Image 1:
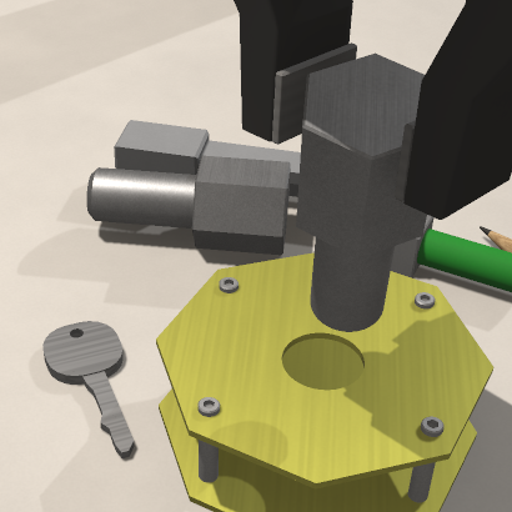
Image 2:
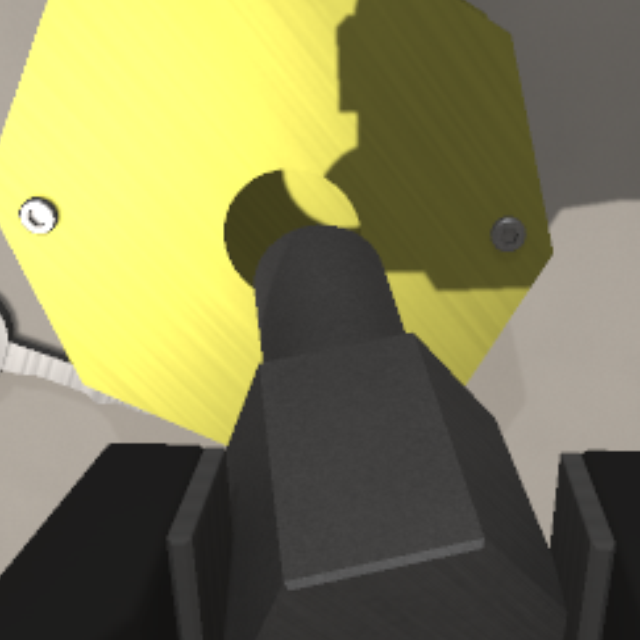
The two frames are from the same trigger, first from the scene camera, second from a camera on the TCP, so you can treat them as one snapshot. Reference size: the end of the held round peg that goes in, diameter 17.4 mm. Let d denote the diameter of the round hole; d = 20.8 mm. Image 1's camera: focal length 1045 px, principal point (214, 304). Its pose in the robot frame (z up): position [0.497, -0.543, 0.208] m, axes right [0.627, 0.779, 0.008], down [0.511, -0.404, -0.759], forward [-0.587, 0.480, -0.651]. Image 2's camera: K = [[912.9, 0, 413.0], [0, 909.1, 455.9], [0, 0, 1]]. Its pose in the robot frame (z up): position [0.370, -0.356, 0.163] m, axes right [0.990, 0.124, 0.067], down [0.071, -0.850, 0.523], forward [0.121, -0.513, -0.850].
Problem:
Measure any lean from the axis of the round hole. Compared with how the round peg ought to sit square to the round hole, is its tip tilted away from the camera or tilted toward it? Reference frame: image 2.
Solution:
Toward it
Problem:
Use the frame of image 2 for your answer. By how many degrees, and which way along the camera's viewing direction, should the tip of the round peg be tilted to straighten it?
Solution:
8° away from the camera
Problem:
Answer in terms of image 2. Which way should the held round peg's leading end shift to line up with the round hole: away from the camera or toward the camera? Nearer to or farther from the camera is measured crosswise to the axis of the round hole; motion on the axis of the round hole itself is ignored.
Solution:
Away
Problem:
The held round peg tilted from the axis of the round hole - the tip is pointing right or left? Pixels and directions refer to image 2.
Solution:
Left
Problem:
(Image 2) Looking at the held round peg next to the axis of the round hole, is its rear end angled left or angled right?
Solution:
Right
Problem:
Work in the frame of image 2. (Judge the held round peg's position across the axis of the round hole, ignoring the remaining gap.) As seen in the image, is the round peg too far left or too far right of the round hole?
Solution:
Too far right
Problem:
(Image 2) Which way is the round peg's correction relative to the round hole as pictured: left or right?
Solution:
Left
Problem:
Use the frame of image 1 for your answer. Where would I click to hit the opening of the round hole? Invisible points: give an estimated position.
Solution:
(323, 360)
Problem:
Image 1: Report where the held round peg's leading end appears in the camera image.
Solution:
(346, 307)
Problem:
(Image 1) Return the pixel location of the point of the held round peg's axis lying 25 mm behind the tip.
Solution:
(355, 237)
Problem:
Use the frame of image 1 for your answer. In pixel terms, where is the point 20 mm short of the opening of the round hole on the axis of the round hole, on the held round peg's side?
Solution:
(329, 299)
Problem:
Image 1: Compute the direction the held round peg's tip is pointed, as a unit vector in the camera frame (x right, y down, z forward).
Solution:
[0.02, 0.61, 0.79]
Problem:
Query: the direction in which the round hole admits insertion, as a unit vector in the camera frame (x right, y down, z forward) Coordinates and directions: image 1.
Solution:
[-0.01, 0.76, 0.65]
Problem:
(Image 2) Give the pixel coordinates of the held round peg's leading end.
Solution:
(318, 277)
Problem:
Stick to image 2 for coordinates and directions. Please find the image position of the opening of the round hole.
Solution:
(292, 238)
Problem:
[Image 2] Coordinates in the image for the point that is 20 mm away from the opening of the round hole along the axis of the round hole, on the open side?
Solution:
(286, 285)
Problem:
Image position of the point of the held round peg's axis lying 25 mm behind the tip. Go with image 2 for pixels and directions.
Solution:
(343, 387)
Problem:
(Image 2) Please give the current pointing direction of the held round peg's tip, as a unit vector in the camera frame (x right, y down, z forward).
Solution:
[-0.19, -0.65, 0.74]
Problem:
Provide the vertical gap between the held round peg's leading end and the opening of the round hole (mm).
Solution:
20
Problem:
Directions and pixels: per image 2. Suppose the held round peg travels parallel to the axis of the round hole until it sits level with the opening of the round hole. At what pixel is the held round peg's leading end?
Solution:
(321, 231)
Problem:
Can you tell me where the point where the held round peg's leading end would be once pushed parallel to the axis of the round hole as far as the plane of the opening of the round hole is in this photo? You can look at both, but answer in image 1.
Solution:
(339, 367)
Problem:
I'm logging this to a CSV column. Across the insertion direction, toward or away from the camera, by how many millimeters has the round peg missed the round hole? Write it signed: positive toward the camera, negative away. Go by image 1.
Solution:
2
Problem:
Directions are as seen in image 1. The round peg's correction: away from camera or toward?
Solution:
Away from the camera.
